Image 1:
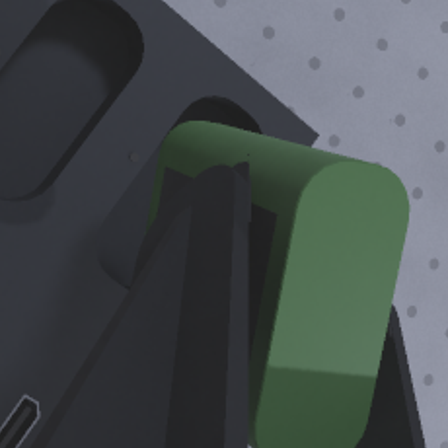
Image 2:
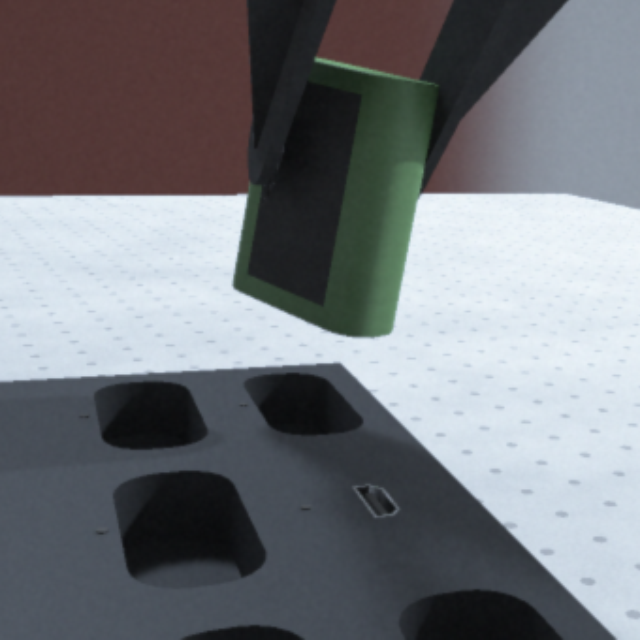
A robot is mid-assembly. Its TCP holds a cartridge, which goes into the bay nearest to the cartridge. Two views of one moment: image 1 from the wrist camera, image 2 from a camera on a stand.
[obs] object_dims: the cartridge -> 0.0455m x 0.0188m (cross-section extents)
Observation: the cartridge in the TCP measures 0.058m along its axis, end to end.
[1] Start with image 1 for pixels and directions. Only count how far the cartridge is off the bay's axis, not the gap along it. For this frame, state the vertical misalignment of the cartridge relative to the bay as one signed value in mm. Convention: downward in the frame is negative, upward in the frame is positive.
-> -8.0 mm
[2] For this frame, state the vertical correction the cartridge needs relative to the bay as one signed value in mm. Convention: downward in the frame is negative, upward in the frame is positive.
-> +8.0 mm
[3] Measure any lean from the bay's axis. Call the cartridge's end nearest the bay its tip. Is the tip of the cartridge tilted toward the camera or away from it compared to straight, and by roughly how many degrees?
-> Toward the camera, 4°
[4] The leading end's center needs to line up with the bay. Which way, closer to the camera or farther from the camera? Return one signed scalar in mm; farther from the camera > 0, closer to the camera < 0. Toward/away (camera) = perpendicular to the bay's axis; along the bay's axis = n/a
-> 4.7
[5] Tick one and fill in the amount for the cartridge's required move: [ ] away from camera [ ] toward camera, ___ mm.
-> Away from camera, 4.7 mm
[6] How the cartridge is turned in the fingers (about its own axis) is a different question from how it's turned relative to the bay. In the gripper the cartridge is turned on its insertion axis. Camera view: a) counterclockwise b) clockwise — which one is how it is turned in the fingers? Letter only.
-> a
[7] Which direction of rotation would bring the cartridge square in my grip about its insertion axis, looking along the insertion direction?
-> Clockwise
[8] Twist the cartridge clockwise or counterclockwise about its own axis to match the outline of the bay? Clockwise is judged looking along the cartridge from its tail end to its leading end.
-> Clockwise
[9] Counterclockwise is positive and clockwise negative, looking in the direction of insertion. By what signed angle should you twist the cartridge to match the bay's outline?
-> -29°
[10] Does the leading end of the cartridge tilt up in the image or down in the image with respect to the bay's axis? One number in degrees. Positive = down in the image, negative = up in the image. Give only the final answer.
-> -6
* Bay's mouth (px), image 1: (182, 194)
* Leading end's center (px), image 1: (190, 235)
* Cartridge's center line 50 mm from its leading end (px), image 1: (306, 304)
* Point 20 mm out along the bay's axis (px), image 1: (211, 199)
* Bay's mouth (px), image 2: (300, 401)
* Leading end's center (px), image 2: (310, 307)
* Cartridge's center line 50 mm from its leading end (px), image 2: (347, 102)
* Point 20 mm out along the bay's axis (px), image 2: (304, 323)
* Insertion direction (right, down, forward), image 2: [-0.07, 0.99, 0.10]
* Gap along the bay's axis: 26.0 mm
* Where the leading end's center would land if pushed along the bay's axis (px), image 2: (305, 413)
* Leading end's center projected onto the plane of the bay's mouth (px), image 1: (155, 224)
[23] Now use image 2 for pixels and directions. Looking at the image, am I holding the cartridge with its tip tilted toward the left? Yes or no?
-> Yes
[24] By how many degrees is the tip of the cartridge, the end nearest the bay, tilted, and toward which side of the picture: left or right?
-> 7° to the left
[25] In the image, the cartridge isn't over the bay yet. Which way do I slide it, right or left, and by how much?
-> Left, 1.2 mm
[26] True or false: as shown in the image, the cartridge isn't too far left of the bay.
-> True
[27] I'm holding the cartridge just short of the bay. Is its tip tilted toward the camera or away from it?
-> Away from the camera.
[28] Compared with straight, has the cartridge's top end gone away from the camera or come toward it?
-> Toward
